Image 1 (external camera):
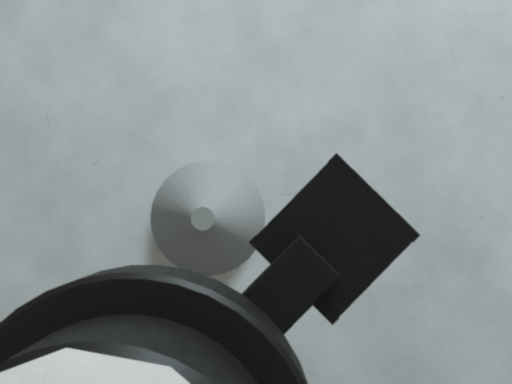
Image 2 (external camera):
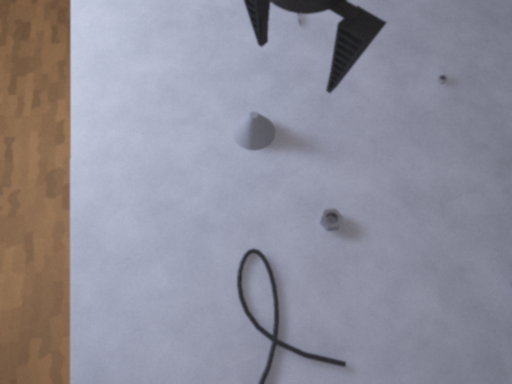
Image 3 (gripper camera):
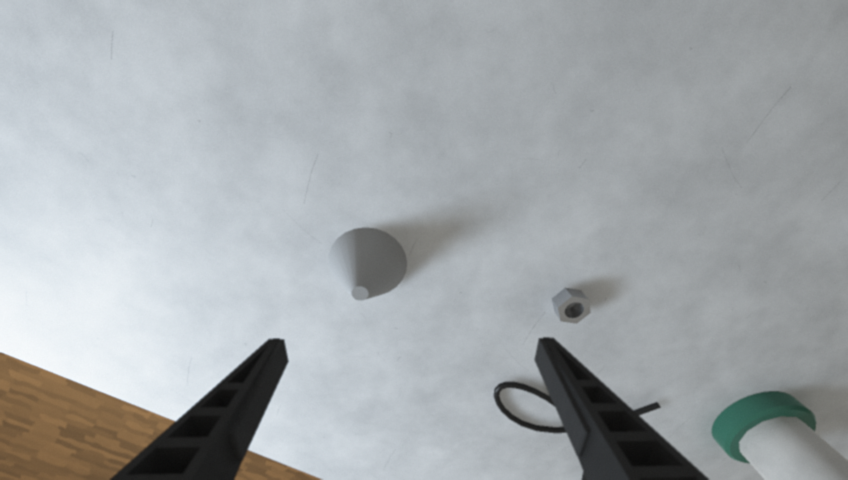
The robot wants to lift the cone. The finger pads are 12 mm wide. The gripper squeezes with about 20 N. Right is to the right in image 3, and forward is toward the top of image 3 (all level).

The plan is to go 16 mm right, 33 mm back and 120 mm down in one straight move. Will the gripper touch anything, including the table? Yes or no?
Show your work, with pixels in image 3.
Path of the gripper's tip: (413, 349) to (435, 270)
Height above the table: 137 mm to 17 mm
After 99 mm, a finger hits the cone at (359, 287).
Answer: Yes
